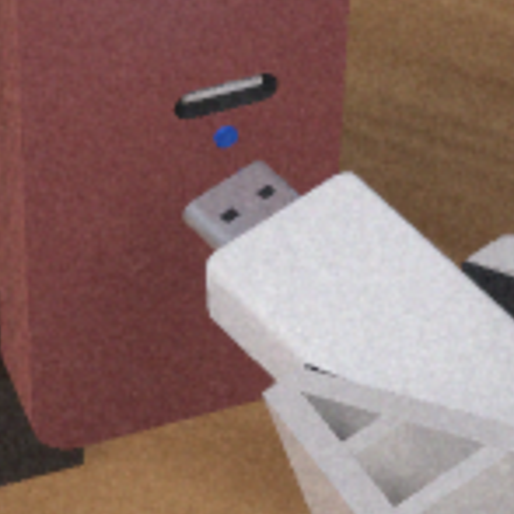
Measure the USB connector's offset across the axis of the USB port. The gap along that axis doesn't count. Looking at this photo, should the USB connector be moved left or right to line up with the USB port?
It should be moved right.

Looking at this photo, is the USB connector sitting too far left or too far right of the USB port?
It's sitting too far left.

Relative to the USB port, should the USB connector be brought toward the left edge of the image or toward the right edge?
It should be brought toward the right edge.

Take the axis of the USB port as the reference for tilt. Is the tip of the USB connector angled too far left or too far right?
Too far left

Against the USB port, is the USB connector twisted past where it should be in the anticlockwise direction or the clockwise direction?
anticlockwise

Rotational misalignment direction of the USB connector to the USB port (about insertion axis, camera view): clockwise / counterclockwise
counterclockwise

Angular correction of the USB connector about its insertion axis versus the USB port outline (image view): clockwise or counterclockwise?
clockwise
